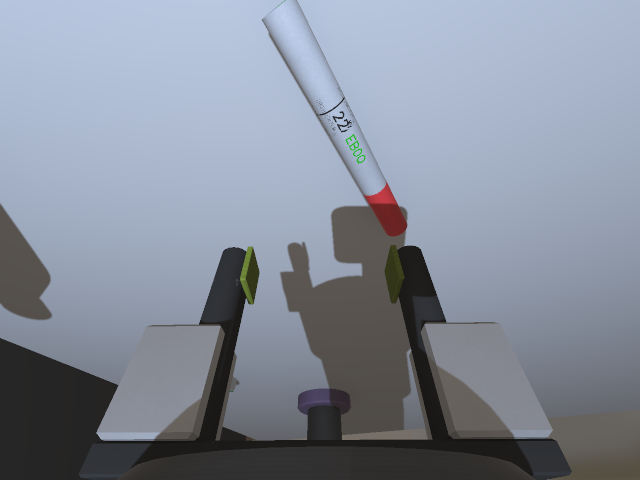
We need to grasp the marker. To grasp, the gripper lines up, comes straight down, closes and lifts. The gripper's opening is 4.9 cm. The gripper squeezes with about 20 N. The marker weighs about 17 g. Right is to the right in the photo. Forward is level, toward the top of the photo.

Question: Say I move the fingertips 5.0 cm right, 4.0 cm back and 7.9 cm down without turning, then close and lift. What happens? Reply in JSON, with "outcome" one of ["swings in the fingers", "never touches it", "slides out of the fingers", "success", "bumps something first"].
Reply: {"outcome": "success"}

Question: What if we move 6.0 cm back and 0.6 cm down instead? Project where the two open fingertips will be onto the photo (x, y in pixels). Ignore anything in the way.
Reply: (276, 324) and (366, 323)

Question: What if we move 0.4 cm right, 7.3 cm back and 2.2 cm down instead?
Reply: (287, 311) and (366, 310)
